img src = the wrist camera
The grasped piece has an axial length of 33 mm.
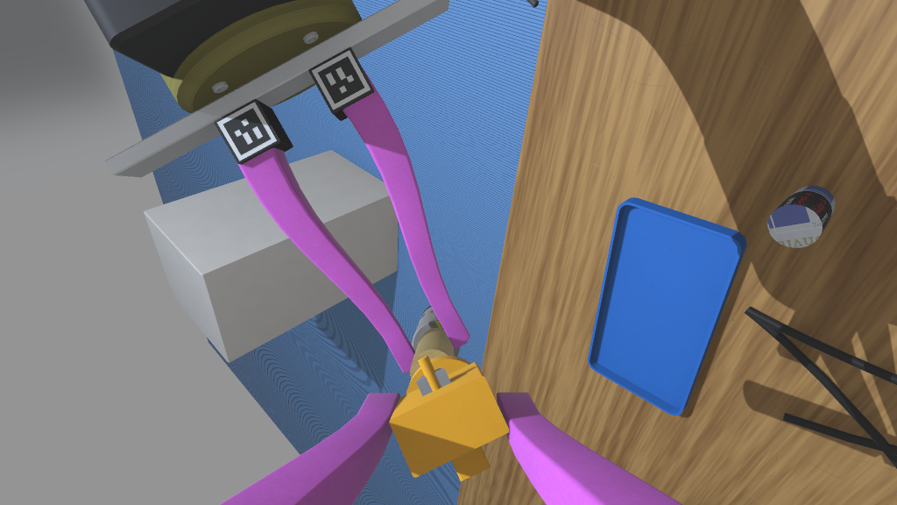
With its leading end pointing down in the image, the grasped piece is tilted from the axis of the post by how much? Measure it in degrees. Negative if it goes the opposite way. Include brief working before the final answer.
Leading end at (447, 396)
30 mm back along its center line: (449, 422)
If it were straight, that would be at (447, 437)
The difference has a component of 14.1 px up in the image
At about 4.77 px/mm, that's 14.1 / 4.77 = 3.0 mm
Its back end leans asin(3.0 / 30) = 6° that way, so its leading end points down in the image
Answer: 6

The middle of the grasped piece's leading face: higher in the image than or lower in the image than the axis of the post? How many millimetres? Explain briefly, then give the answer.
Leading end at (447, 396), post at (432, 371)
Gap along the axis ≈ 27.1 mm
Pushed straight on, it lands at (447, 372)
Its miss has a component of 0.2 px down in the image
Scale that way ≈ 3.09 px/mm
Offset = 0.2 / 3.09 = 0.1 mm
Answer: lower, 0.1 mm
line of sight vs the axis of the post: 13°
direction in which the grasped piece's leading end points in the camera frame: [-0.01, 0.09, 1.00]
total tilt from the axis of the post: 6°
